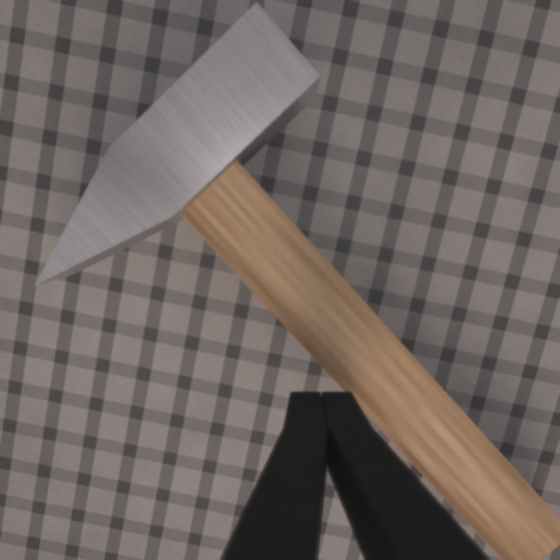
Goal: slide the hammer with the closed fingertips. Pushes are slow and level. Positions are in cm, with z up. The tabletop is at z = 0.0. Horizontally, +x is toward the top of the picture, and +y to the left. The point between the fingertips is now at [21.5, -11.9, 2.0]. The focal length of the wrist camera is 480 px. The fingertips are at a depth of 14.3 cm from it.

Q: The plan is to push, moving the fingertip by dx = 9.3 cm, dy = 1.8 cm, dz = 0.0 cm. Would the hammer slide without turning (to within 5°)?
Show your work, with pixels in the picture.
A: The push goes from [321, 411] to [256, 84].
In the picture, it goes mostly up.
The center of mass is at [210, 171]. Projected to the push's height, it's at [206, 169].
The push's line passes right of the center of mass.
Pushing up, right of the center of mass, turns it counterclockwise.
Answer: No.
